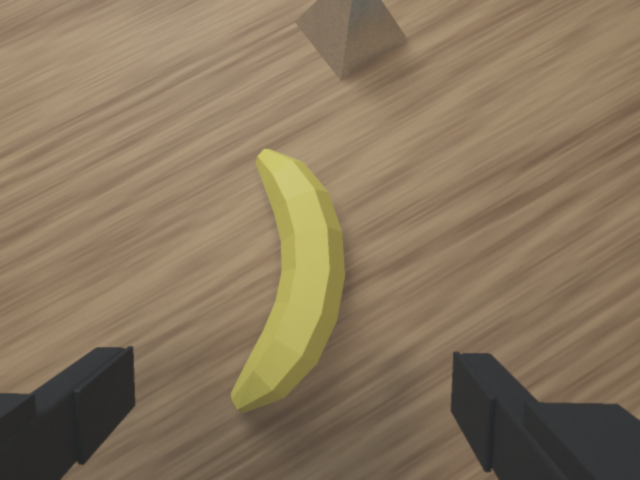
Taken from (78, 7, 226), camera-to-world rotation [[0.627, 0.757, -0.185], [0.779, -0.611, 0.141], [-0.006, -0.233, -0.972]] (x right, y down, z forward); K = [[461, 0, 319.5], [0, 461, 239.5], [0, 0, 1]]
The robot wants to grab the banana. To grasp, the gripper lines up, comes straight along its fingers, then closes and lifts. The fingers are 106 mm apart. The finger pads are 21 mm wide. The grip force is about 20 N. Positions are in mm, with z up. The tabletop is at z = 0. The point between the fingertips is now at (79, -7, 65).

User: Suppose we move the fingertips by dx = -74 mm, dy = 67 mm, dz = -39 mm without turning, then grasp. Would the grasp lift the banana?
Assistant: No
